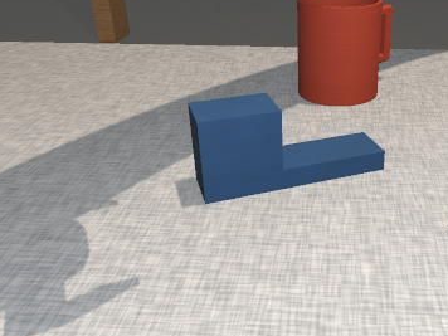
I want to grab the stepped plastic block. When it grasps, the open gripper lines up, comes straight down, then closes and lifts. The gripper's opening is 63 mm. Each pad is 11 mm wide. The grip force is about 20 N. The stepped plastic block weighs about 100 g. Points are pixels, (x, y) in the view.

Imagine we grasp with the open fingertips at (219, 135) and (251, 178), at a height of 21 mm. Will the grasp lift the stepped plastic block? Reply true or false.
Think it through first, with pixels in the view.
Way in: clear.
The fingers overlap it by 32 mm from their tips.
Width at the pads: 32 mm
Once gripped, the pads press on it about 5° from head-on.
Weight: about 100 g
Center of mass: (262, 150), 18 mm horizontally from the middle of where it's gripped
The pads can hold that.
Answer: true
